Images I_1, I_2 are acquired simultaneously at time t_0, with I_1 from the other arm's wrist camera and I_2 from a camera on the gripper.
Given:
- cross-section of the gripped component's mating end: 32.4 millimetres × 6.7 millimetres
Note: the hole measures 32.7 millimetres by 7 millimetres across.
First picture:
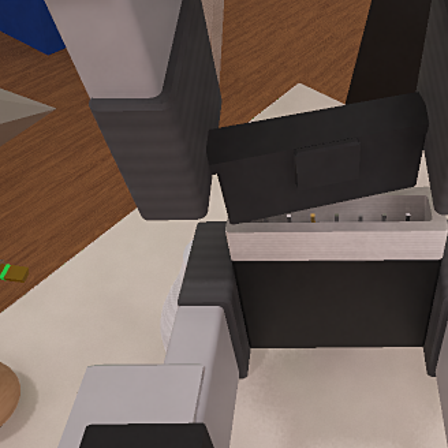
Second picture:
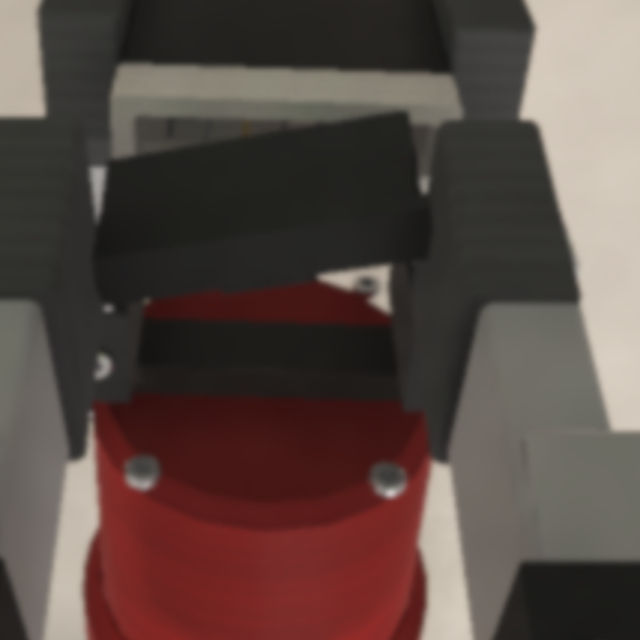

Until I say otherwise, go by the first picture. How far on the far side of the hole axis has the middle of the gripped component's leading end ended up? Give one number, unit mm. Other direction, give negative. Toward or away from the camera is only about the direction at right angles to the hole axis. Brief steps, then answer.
The first picture: leading end at [321, 191], hole at [336, 208]
The second picture: leading end at [260, 156], hole at [284, 147]
Let g be the gap along the axis, d the offset away from the first picture's camera, and s the offset to the right in the first picture
s ≈ -2.6 mm
In the first picture it looks 2.9 mm out along the axis: 0.76 g + 0.65 d + 0.01 s = 2.9
In the second picture it looks 0.9 mm out along the axis: 0.54 g - 0.84 d + 0.05 s = 0.9
Solving: g = 3.2 mm, d = 0.8 mm
Final answer: 0.8
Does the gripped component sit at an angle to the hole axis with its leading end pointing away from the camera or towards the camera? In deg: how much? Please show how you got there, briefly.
If it were straight, the gripped component would be seen about 51° from end-on
It's seen about 41° from end-on
Its rear end leans 51 - 41 = 10° towards the camera, so its leading end points away from the camera
Final answer: 10° away
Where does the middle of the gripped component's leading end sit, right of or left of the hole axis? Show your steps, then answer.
Leading end at [321, 191], hole at [336, 208]
Gap along the axis ≈ 3.1 mm
Pushed straight in, it lands at [321, 205]
Its miss has a component of 14.9 px left
Scale that way ≈ 5.72 px/mm
Offset = 14.9 / 5.72 = 2.6 mm
Final answer: left
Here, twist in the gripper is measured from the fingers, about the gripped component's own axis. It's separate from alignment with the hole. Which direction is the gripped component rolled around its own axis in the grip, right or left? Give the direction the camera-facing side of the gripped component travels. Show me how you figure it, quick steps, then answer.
Across its leading end, its midline runs from [227, 211] to [410, 173]
Square in the fingers, that would run from [226, 193] to [415, 189]
So it's rolled about 14° right
Final answer: right
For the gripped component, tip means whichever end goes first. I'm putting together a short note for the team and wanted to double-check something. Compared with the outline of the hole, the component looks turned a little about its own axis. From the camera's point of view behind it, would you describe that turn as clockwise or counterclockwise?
Counterclockwise
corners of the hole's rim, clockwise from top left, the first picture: [245, 196], [427, 195], [433, 221], [240, 222]
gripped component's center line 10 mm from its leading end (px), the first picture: [320, 149]
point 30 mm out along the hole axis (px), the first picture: [336, 38]
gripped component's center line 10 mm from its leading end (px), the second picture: [259, 224]
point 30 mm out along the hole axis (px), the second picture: [287, 333]
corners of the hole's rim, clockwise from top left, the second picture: [133, 115], [438, 125], [430, 178], [134, 169]
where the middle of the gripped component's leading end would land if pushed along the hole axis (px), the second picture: [260, 140]
